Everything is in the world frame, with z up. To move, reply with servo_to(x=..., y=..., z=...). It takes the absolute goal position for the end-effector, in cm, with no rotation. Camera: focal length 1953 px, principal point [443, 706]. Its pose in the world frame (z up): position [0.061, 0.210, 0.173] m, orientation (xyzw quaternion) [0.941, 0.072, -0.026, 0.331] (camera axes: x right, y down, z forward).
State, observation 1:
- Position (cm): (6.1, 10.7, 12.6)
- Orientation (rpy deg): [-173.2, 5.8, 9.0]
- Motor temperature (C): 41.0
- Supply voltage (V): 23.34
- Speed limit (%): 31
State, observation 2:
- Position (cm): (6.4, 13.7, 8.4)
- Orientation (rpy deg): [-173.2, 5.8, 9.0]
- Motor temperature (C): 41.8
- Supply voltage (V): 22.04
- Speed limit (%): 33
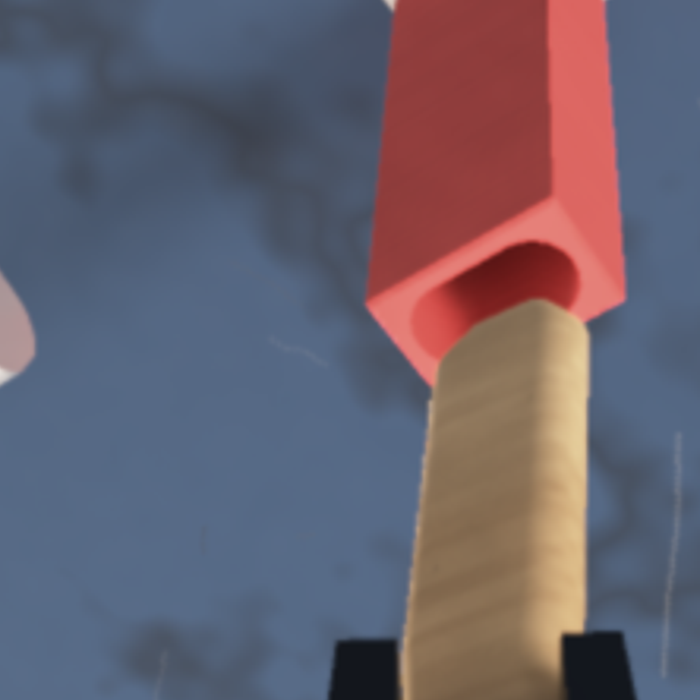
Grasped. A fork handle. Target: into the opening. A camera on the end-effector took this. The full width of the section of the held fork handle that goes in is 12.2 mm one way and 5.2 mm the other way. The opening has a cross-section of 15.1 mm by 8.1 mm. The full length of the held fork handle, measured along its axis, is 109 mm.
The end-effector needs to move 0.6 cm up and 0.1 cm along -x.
servo_to(x=6.3, y=13.7, z=9.0)
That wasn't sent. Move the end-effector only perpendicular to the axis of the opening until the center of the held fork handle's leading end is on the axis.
servo_to(x=6.3, y=13.1, z=8.3)
